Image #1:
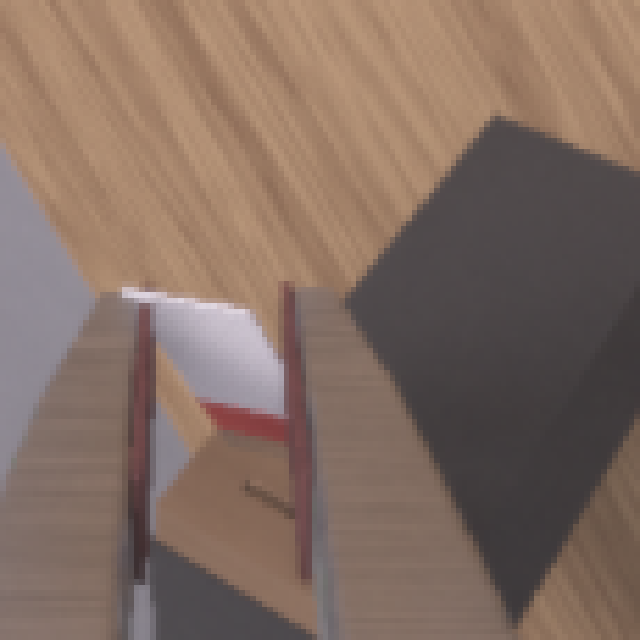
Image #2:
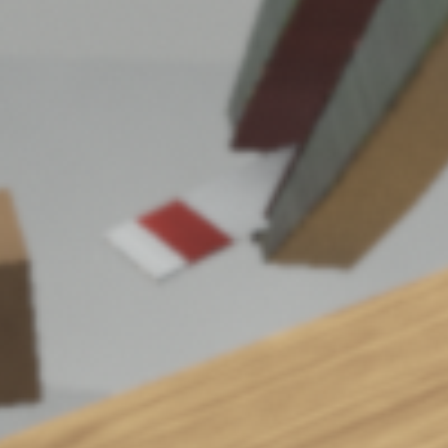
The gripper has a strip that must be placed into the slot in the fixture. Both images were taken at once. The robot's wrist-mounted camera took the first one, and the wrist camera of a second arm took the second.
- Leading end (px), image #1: [289, 457]
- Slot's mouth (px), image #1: [305, 517]
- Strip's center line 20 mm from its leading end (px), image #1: [222, 357]
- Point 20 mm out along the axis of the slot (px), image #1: [309, 399]
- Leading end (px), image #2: [129, 259]
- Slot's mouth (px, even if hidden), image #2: [25, 290]
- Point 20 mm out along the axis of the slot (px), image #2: [203, 271]
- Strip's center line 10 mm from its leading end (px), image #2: [206, 219]
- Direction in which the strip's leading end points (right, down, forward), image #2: [-0.87, 0.45, -0.22]
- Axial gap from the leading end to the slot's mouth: 11.9 mm
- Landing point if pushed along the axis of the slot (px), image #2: [23, 270]
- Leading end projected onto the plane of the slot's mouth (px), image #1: [287, 526]

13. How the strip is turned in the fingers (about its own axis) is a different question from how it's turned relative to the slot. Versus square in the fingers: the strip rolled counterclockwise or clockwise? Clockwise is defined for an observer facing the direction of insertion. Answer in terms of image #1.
Clockwise

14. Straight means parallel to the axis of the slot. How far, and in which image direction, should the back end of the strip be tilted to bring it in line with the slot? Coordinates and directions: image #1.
20° to the right

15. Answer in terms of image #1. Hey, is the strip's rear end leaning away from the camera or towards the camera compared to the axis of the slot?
Towards

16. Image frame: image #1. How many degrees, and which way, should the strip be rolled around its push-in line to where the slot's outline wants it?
8° clockwise.

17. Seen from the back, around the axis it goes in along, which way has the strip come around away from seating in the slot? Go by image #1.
Counterclockwise

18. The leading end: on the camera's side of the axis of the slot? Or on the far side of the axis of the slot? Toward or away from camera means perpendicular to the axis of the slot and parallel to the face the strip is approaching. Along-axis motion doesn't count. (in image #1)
Camera's side

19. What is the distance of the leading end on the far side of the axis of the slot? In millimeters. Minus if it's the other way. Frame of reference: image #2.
+0.4

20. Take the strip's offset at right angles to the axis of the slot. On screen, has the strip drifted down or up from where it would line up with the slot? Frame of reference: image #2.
Up

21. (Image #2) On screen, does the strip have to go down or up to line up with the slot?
Down
